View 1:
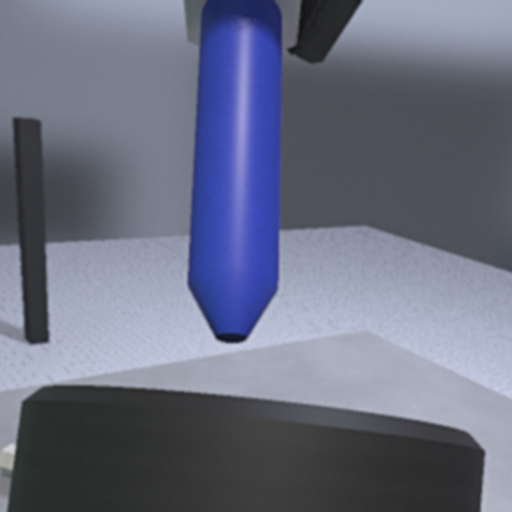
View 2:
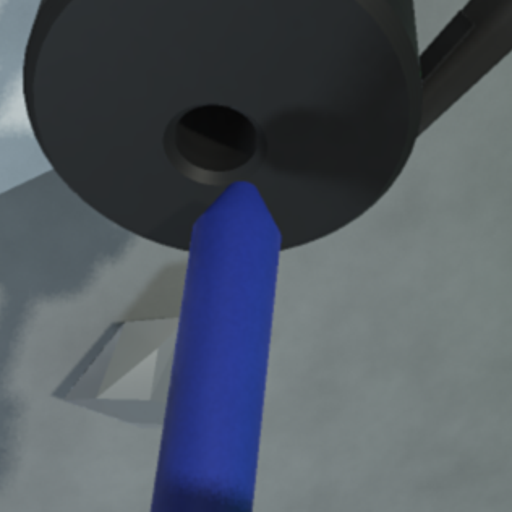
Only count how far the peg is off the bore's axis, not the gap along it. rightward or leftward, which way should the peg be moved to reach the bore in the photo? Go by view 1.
rightward
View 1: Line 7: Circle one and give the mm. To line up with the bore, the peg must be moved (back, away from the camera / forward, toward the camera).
Back, away from the camera, 3.6 mm
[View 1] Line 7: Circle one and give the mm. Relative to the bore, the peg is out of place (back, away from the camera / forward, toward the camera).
Forward, toward the camera, 3.6 mm
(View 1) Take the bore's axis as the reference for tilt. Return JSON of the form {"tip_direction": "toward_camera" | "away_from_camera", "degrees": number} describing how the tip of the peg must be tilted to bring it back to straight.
{"tip_direction": "away_from_camera", "degrees": 11.0}
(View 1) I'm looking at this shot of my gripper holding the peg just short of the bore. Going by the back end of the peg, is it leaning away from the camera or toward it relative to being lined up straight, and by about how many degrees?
Away from the camera, 11.0°
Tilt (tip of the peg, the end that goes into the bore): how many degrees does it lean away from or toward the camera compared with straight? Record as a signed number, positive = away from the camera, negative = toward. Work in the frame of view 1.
-11.0°
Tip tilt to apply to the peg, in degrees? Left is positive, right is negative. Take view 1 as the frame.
+4.4°
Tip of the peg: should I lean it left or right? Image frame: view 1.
Left.
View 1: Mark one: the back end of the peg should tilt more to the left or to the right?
right
